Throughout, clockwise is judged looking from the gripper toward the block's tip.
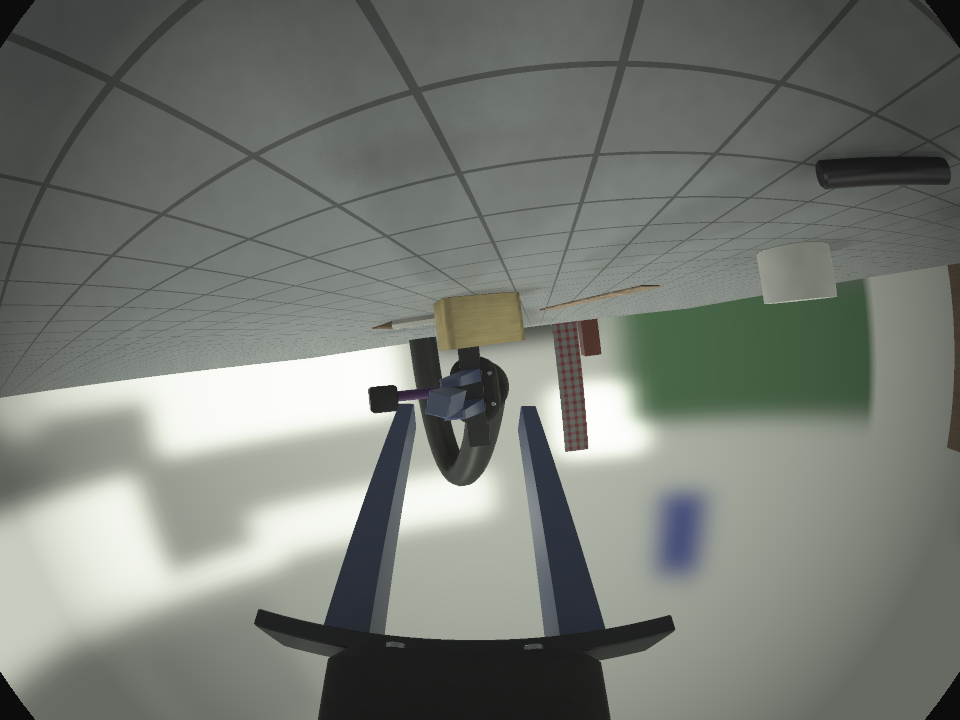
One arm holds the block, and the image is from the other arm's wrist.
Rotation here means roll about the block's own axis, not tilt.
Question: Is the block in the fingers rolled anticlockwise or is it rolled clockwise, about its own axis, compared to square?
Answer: anticlockwise
